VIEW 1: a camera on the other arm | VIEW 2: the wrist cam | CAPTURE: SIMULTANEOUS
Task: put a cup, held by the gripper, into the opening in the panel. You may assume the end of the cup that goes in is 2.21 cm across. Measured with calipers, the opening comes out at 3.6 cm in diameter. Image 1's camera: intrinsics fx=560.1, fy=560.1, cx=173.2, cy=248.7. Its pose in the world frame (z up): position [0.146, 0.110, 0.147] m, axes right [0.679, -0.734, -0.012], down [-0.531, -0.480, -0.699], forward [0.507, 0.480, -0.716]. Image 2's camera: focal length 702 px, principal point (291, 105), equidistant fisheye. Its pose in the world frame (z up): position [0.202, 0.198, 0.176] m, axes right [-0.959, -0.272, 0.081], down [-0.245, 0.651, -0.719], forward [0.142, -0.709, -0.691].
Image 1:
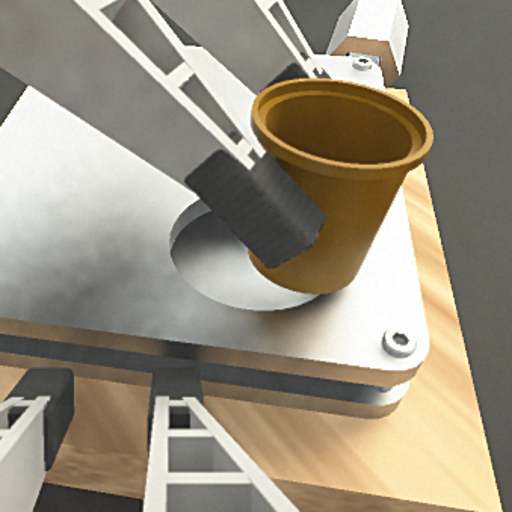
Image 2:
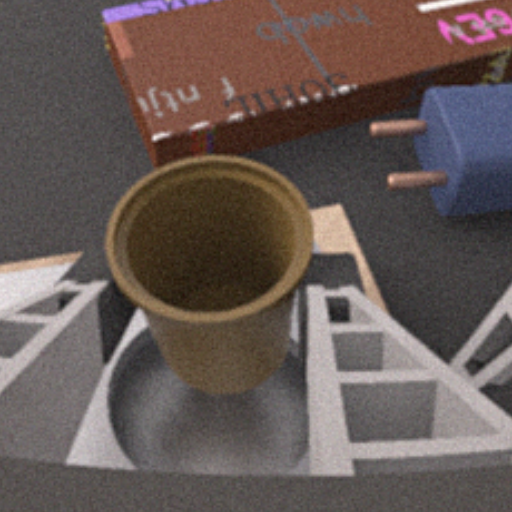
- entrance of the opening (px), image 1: (255, 242)
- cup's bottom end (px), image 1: (303, 253)
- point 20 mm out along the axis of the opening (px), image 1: (265, 165)
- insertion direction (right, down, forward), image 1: [0.01, 0.70, 0.72]
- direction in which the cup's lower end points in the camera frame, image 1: [-0.05, 0.74, 0.67]
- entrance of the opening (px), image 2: (213, 397)
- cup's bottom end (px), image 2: (225, 336)
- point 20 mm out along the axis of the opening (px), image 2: (212, 345)
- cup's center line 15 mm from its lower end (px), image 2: (217, 289)
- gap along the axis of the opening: 2.7 mm
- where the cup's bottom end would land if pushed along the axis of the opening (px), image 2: (224, 343)
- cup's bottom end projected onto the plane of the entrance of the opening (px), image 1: (300, 262)
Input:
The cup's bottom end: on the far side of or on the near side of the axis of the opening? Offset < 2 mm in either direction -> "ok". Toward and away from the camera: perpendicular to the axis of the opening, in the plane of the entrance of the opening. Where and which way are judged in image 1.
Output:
near side
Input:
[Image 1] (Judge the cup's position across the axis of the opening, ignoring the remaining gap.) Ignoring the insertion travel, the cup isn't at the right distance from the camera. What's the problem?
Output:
It's too close to the camera.
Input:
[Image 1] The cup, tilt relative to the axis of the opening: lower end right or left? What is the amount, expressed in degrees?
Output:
2° left
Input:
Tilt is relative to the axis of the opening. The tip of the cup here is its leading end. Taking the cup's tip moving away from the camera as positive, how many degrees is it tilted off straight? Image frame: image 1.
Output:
-4°
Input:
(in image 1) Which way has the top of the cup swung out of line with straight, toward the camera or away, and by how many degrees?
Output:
Away from the camera, 4°
